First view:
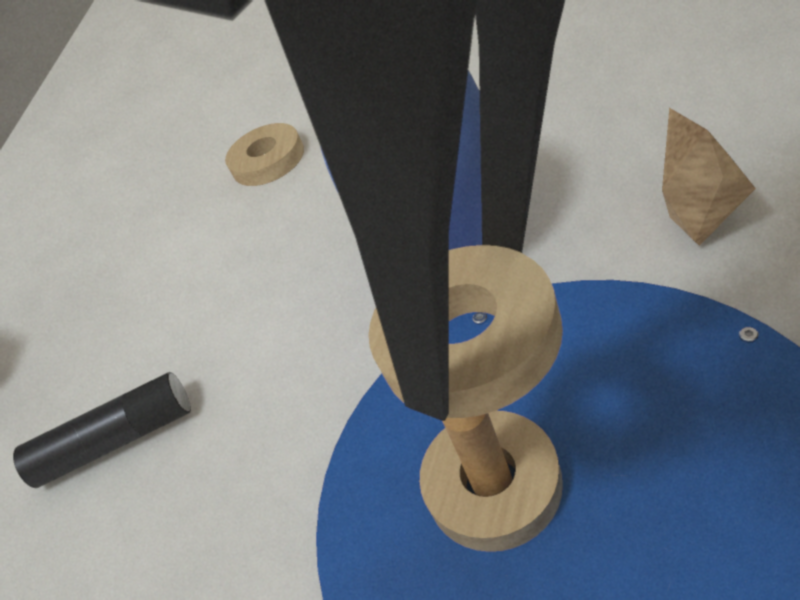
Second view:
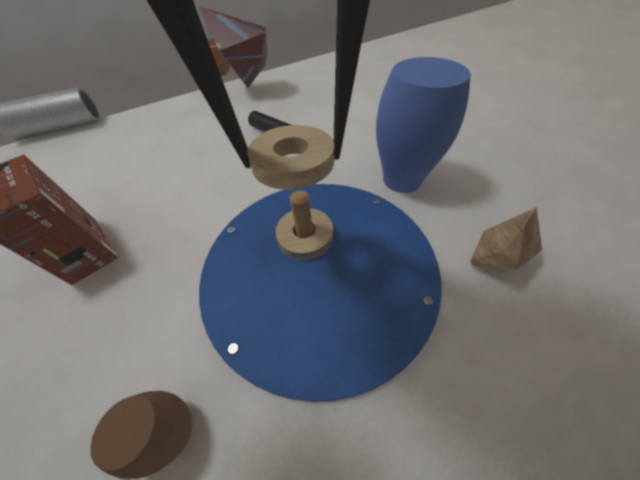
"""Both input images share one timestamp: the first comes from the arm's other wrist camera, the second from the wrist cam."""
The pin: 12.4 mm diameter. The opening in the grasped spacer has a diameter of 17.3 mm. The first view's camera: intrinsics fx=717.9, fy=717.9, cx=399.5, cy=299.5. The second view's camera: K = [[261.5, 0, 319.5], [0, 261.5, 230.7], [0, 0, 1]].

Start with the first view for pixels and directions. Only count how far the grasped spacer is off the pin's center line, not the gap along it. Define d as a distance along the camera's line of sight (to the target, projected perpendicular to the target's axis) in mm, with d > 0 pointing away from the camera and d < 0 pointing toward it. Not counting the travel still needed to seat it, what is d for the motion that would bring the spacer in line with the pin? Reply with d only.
6.5
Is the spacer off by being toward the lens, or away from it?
Toward the lens, 6.5 mm.
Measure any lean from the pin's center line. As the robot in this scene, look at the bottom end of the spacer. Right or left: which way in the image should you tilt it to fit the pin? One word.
left
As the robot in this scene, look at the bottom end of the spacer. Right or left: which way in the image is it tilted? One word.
right
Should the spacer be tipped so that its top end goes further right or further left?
right
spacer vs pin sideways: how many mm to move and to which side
7.8 mm, left
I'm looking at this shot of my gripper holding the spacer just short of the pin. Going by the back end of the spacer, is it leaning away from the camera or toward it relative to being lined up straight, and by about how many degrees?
Away from the camera, 2°
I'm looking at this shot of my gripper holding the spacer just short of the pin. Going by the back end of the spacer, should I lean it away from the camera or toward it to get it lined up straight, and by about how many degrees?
Toward the camera, 2°
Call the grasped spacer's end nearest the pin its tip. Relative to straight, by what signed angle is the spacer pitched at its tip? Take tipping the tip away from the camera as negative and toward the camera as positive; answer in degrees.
+2°
